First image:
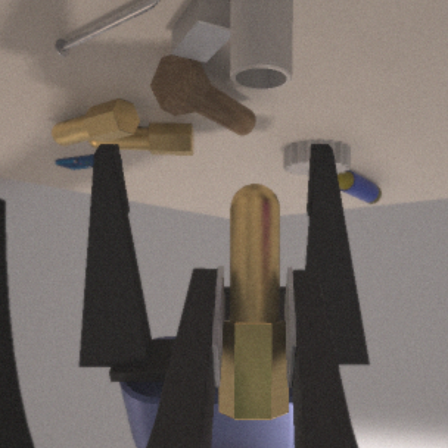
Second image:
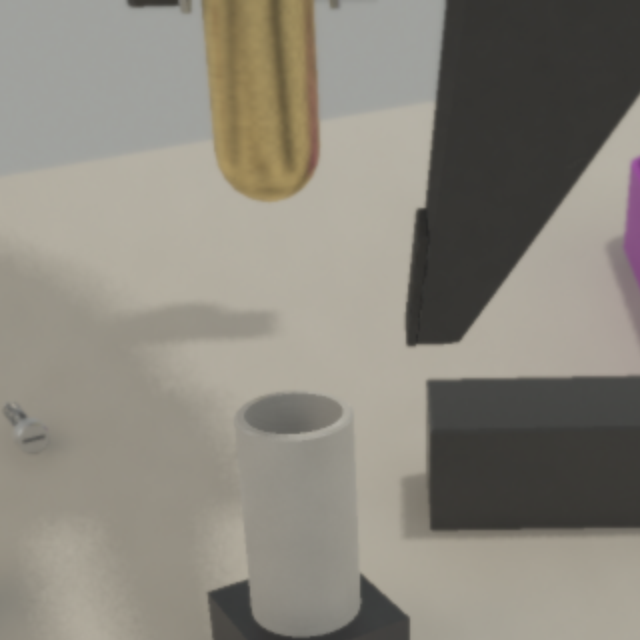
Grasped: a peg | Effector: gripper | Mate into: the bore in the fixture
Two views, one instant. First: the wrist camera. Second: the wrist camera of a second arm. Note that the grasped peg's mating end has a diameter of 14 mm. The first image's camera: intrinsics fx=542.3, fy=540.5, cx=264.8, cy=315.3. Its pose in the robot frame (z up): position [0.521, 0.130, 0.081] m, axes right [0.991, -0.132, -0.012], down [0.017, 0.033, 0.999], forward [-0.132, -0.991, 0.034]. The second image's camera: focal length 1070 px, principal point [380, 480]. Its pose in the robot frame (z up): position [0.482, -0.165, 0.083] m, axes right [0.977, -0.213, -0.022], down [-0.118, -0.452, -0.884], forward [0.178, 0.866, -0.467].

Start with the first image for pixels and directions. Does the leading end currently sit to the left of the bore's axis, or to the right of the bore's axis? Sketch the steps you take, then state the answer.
Leading end at [255, 184], bore at [261, 78]
Gap along the axis ≈ 30.2 mm
Pushed straight in, it lands at [256, 74]
Its miss has a component of 4.6 px to the left
Scale that way ≈ 3.58 px/mm
Offset = 4.6 / 3.58 = 1.3 mm
So: Left
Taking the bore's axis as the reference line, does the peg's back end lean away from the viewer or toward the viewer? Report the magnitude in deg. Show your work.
If it were straight, the peg would be seen about 78° from end-on
It's seen about 78° from end-on
Its back end leans 78 - 78 = 0°
So: 0°
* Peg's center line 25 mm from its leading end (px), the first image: [254, 274]
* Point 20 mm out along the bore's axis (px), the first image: [260, 150]
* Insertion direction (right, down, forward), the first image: [0.01, -1.00, -0.03]
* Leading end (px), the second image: [270, 200]
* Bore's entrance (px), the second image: [293, 412]
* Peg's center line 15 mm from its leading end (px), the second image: [263, 82]
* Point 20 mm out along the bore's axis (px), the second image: [285, 279]
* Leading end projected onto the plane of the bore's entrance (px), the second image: [285, 405]
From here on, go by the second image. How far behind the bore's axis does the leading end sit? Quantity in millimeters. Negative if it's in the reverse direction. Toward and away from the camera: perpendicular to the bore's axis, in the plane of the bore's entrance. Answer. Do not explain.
+2.8
